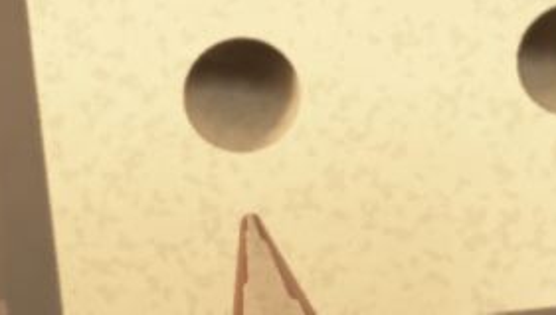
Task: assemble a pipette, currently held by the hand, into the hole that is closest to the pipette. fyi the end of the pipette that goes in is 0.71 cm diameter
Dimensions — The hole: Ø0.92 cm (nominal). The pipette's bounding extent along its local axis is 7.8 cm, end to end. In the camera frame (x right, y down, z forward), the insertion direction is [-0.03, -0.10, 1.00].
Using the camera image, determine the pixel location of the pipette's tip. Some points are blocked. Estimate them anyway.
(250,223)
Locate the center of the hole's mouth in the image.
(242,95)
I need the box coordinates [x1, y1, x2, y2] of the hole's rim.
[182, 36, 301, 153]
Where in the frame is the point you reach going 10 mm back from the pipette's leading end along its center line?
(265,286)
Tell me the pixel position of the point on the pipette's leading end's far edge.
(252,233)
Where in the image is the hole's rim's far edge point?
(250,152)
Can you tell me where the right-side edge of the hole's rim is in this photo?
(300,86)
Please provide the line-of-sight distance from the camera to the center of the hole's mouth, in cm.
10.1 cm
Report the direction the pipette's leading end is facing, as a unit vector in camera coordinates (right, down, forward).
[-0.06, -0.09, 0.99]
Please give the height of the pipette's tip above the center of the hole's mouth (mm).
13.9 mm
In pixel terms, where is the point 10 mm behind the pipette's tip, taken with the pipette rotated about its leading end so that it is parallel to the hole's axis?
(259,288)
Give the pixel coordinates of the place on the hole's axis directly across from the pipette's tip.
(251,155)
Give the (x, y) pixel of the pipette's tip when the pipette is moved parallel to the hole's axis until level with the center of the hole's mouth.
(241,153)
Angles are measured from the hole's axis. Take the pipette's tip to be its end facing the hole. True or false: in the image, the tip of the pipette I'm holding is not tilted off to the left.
False
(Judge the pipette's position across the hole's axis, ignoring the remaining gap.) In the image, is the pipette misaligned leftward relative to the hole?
Yes
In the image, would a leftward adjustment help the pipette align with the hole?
No
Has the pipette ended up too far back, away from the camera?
Yes
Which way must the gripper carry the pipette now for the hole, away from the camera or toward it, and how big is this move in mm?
Toward the camera, 4.6 mm.
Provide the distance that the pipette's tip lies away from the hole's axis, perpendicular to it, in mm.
4.6 mm
